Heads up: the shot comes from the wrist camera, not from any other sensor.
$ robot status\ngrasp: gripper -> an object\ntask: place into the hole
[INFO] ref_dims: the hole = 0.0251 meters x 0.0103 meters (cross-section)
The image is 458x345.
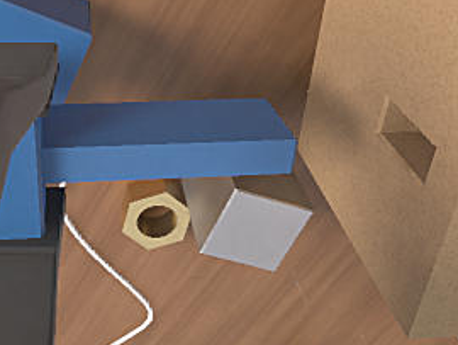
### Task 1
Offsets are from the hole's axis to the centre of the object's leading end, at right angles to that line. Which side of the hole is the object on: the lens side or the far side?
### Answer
the far side
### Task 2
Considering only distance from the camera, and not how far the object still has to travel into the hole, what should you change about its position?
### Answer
Move it closer to the camera
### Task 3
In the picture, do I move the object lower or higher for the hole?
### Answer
Move it lower in the picture.
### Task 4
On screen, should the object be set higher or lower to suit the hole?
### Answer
lower
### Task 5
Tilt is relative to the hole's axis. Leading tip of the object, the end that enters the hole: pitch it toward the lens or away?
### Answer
Toward the lens
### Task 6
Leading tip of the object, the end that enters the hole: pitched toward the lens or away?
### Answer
Away
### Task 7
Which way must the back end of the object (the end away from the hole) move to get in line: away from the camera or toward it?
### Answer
Away from the camera
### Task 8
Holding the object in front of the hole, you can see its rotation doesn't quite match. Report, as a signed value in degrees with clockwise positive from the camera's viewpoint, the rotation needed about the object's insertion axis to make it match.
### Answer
+3 degrees
